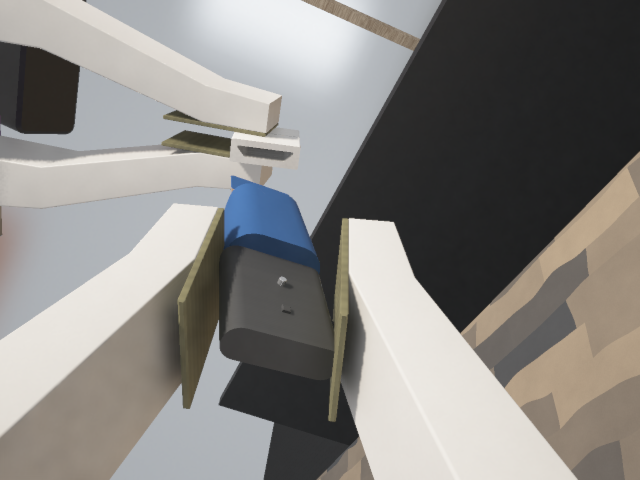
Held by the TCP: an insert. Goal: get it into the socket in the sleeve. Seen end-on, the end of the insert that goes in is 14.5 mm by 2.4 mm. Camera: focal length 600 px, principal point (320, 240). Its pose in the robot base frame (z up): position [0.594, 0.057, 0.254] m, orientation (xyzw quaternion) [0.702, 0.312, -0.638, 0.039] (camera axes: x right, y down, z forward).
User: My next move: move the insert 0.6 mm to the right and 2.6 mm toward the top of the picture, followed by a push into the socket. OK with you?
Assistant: No. Swing the insert's tail end 6° to the left and 9° toward the top of the picture, pivoting on its tip. Roll it 15° anticlockwise, as seen from its tail end. Then make that move, and push it straight in.

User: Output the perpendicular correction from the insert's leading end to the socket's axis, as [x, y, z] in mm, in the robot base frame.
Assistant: [-0.4, 2.6, 0.5]

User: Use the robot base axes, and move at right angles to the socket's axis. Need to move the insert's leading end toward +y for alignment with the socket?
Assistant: yes

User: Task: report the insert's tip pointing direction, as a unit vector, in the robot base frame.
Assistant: [-0.99, -0.05, 0.15]

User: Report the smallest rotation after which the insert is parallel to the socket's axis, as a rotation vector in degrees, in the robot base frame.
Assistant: [1, -9, 6]
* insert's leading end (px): (258, 189)
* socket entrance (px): (264, 154)
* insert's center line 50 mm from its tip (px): (277, 321)
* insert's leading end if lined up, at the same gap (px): (260, 178)
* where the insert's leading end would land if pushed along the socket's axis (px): (263, 163)
